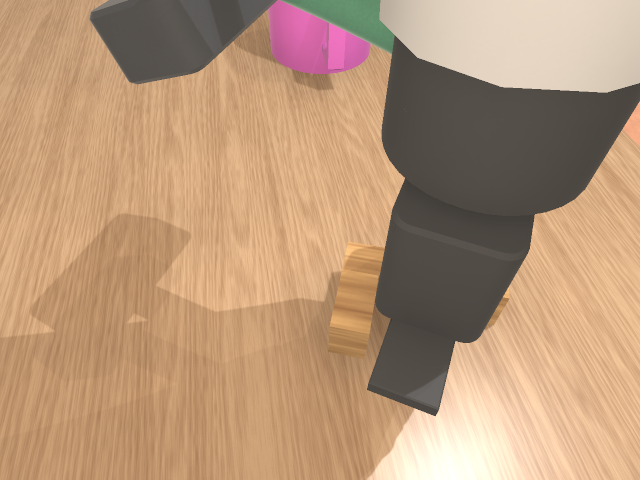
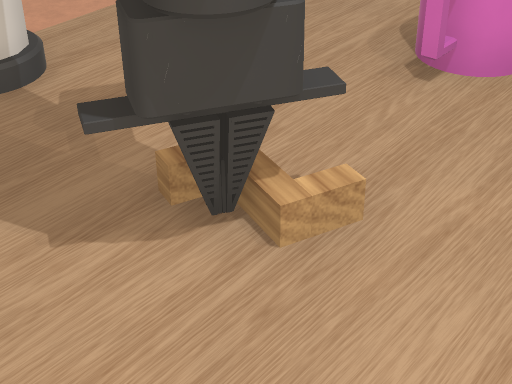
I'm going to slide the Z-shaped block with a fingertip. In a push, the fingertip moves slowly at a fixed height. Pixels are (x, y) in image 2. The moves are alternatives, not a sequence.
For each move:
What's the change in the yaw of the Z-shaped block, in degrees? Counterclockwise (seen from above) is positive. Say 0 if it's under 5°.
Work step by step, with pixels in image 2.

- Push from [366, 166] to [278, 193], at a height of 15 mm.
Center of mass: [257, 184]
Looking along the push, its line passes 17 mm left of the center of mass.
Pushing on the left turns it clockwise.
Answer: -27

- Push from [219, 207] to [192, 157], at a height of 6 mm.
Center of mass: [257, 184]
Looking along the push, its line passes 22 mm left of the center of mass.
Pushing on the left turns it clockwise.
Answer: -23
